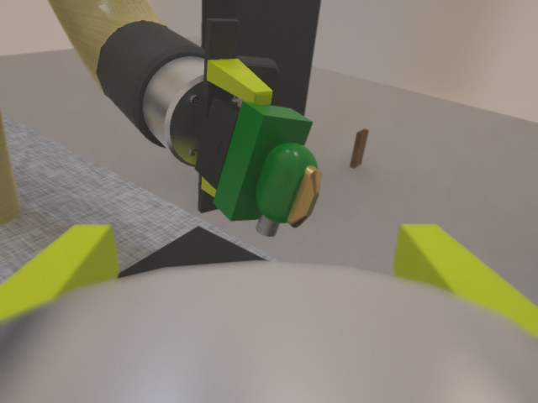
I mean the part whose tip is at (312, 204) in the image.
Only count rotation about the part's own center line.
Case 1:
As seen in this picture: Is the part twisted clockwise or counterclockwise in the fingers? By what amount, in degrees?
Clockwise, 13°
